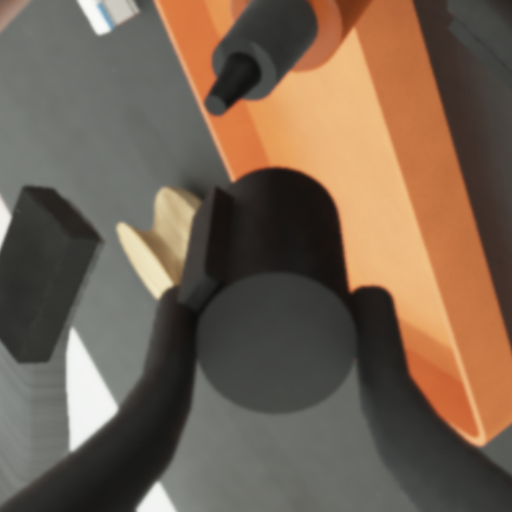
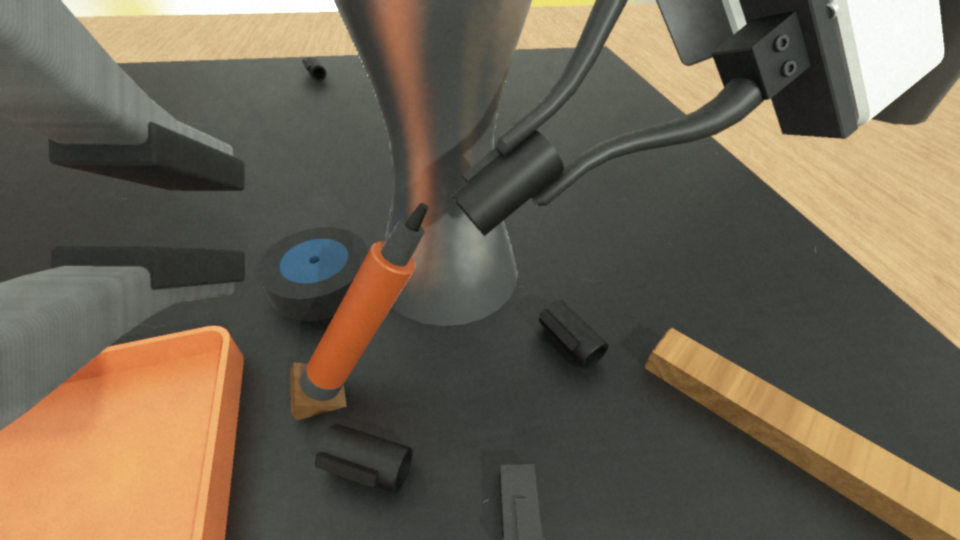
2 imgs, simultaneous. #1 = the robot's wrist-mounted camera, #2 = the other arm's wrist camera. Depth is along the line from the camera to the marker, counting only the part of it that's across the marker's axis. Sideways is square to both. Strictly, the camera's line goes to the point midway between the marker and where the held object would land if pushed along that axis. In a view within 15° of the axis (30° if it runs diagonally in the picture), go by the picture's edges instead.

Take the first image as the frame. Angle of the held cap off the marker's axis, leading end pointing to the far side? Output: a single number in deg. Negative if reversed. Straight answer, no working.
27

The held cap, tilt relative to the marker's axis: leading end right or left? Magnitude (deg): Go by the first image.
10° left

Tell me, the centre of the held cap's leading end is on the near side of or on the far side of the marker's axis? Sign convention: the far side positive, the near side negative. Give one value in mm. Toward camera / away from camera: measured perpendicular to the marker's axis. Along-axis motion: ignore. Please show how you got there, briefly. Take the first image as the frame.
The first image: leading end at [276, 226], marker at [214, 106]
The second image: leading end at [467, 216], marker at [424, 205]
Let g be the gap along the axis, d the offset away from the first image's camera, and s the offset to the right in the first image
s ≈ 14.3 mm
In the first image it looks 6.2 mm out along the axis: 0.68 g + 0.73 d - 0.06 s = 6.2
In the second image it looks 3.9 mm out along the axis: 0.91 g - 0.38 d - 0.16 s = 3.9
Solving: g = 7.8 mm, d = 2.4 mm
So: 2.4
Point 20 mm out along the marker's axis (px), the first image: [135, 204]
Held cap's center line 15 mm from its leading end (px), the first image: [276, 280]
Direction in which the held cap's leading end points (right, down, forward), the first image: [0.00, -0.46, 0.89]
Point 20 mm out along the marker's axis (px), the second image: [456, 151]
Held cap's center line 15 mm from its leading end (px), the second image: [507, 183]
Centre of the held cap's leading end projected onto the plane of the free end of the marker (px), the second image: [454, 236]
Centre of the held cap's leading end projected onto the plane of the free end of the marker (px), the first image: [300, 188]

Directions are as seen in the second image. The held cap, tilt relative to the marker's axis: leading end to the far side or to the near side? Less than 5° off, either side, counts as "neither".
Near side

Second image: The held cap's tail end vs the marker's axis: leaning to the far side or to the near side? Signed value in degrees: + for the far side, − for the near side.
23
